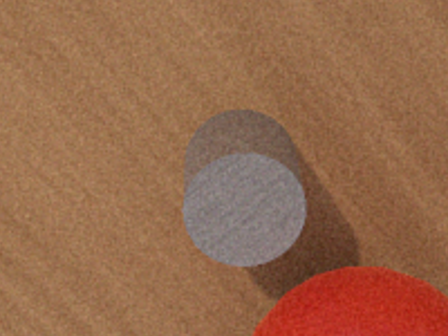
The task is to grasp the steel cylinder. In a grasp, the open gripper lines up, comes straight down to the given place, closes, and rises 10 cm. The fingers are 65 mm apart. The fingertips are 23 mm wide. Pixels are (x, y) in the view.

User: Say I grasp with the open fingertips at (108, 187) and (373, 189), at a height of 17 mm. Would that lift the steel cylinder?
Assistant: Yes.
